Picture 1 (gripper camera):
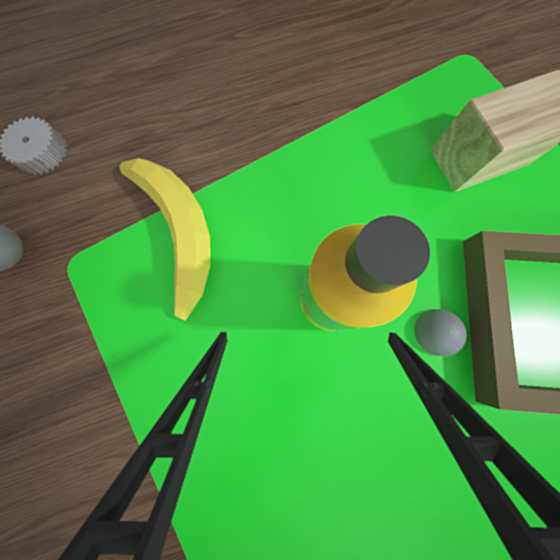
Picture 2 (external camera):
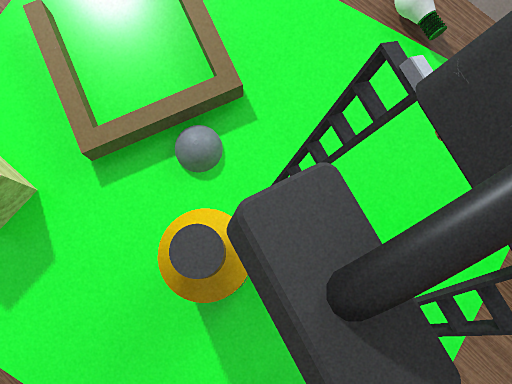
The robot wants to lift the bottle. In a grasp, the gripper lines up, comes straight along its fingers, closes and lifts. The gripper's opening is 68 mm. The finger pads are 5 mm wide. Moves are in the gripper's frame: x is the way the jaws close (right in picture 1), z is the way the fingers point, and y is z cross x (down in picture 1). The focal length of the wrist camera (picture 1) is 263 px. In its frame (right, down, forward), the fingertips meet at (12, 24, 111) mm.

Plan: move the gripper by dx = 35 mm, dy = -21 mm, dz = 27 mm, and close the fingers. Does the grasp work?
Yes.

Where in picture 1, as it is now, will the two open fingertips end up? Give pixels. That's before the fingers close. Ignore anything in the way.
(307, 268) and (447, 268)

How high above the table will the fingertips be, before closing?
100 mm
